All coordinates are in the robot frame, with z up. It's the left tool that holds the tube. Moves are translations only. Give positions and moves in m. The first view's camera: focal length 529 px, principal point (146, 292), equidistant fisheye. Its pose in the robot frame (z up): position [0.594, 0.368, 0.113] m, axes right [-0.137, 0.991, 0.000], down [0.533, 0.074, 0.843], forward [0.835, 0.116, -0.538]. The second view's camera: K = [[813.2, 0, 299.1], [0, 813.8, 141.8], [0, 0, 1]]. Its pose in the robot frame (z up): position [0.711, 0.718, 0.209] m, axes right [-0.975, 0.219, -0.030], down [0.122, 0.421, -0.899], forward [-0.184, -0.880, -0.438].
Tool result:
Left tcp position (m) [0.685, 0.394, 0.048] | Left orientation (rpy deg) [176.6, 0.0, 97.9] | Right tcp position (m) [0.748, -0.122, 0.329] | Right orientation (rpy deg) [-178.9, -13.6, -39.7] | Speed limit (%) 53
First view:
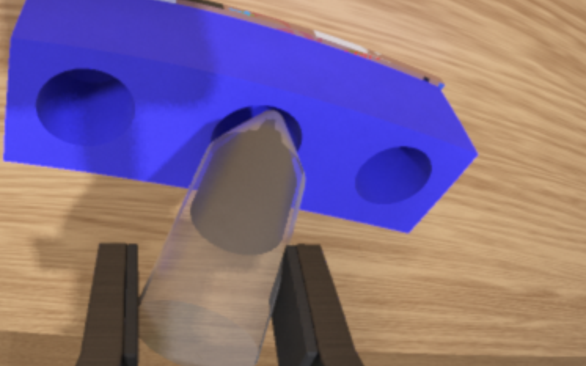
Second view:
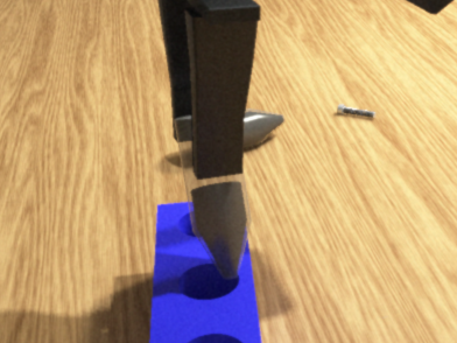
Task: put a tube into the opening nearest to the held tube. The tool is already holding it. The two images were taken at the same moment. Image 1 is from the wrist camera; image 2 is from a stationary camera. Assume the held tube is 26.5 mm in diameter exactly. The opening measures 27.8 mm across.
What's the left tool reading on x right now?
0.685
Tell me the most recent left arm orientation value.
[176.6, 0.0, 97.9]
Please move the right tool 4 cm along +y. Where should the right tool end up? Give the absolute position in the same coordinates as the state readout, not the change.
[0.748, -0.082, 0.329]
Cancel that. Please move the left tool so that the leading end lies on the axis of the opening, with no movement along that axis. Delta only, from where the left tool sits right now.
[0.010, -0.001, 0.000]
